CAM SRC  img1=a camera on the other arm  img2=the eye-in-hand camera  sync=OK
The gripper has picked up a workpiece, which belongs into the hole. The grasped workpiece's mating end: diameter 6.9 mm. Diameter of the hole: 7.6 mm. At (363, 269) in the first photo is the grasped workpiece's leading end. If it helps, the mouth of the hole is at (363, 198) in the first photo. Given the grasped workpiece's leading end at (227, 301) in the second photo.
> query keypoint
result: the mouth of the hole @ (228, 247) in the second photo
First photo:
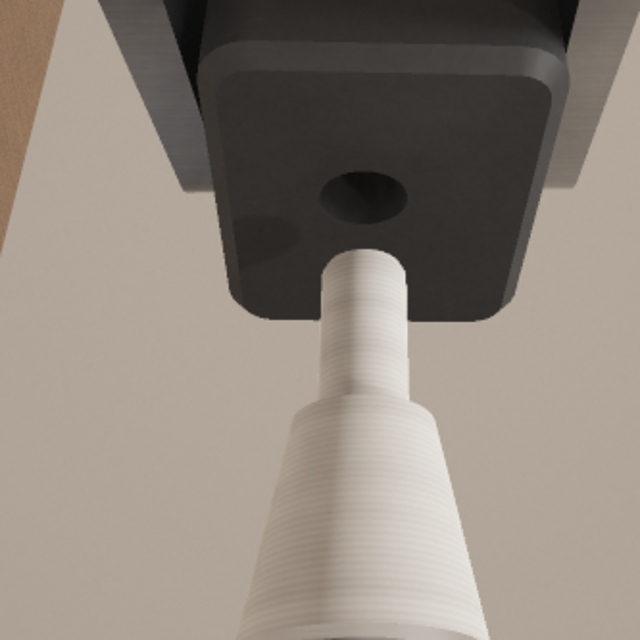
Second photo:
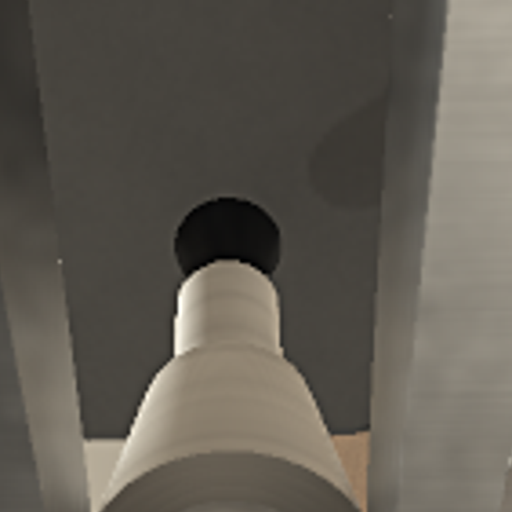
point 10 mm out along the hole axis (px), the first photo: (363, 297)
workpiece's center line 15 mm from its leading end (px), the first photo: (363, 441)
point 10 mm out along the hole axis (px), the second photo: (228, 321)
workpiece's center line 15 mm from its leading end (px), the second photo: (228, 426)
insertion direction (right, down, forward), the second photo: [0.00, -0.66, 0.75]
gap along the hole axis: 7.4 mm
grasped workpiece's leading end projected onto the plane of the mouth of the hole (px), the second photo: (227, 247)
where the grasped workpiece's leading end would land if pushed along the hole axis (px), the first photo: (364, 198)

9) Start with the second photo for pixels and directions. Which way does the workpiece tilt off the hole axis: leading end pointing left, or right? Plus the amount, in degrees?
0°
